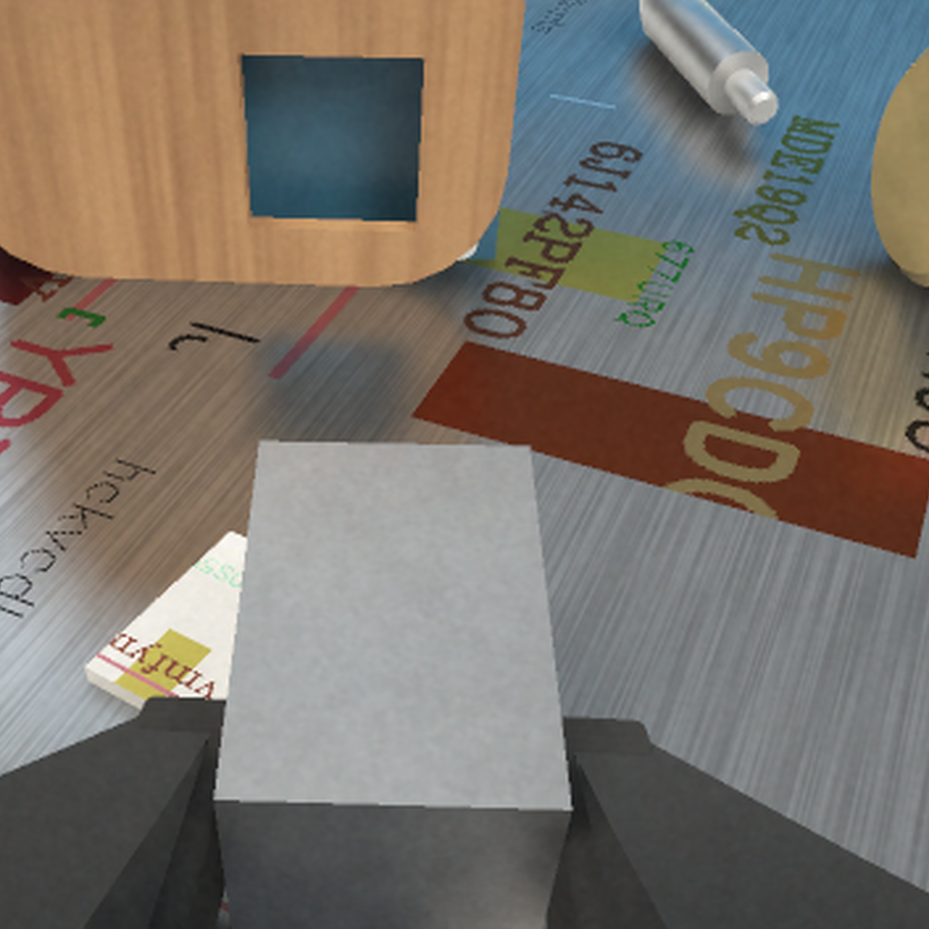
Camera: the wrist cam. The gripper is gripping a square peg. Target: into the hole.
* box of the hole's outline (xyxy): [238, 54, 424, 232]
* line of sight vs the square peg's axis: 43 degrees
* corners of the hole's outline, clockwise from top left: (238, 54), (424, 58), (416, 232), (248, 227)
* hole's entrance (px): (331, 147)
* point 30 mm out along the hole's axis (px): (312, 266)
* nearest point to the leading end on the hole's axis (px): (273, 511)
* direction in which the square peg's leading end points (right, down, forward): [0.04, -0.73, 0.68]
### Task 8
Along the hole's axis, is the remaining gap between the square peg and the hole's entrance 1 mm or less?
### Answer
no
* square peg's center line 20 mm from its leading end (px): (388, 714)
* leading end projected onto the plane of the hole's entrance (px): (411, 173)
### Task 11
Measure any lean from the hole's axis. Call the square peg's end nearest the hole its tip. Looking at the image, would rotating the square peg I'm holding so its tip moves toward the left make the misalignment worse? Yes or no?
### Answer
Yes
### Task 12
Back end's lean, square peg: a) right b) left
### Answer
a
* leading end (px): (390, 542)
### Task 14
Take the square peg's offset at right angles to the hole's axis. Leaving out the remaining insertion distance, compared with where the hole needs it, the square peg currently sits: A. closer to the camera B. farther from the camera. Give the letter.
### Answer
B
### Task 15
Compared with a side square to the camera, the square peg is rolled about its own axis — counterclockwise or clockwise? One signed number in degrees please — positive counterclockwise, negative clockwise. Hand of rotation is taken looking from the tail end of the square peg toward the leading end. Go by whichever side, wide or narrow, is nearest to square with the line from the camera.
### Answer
-1
